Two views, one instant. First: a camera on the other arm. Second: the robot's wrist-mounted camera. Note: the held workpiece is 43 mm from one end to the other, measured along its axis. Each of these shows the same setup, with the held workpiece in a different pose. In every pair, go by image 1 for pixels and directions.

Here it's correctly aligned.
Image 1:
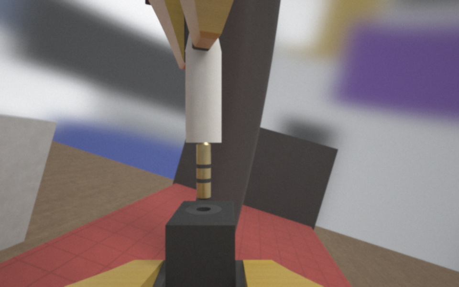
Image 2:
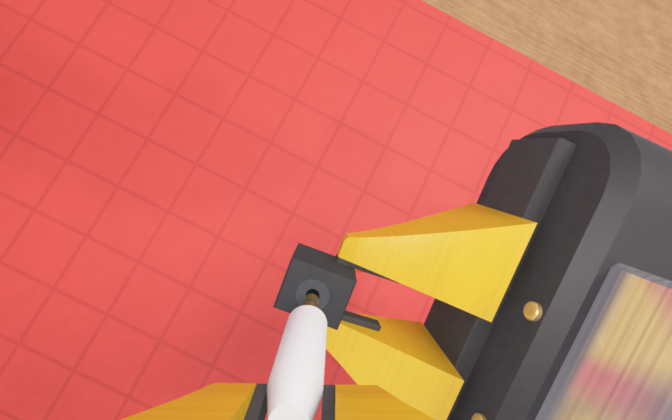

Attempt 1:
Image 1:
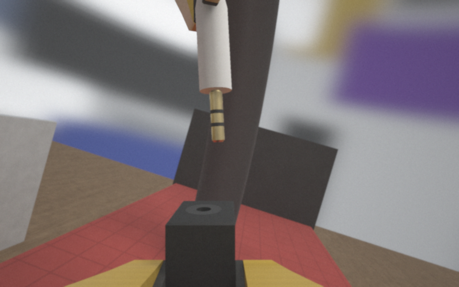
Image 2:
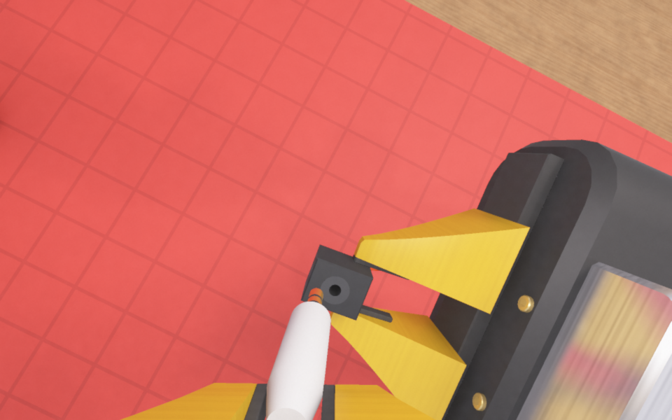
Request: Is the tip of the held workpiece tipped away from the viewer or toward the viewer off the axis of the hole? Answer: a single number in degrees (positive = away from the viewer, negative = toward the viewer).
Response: -1
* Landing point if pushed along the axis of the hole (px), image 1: x=218, y=202
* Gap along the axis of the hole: 16.7 mm

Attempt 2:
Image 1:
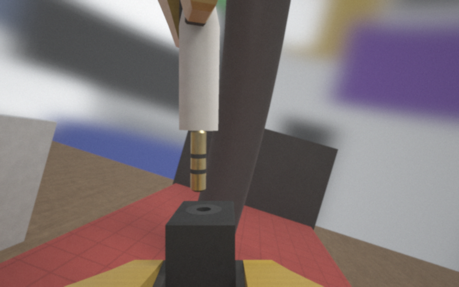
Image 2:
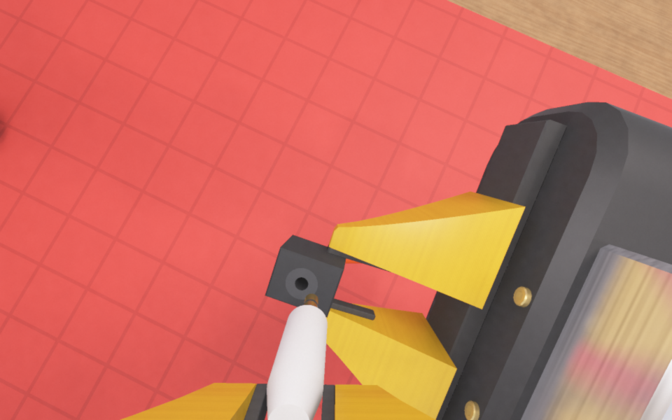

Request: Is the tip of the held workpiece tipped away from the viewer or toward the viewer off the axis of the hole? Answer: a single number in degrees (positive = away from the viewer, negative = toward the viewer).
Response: 4
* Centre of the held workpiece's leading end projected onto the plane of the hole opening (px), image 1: x=198, y=214
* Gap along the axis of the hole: 5.5 mm
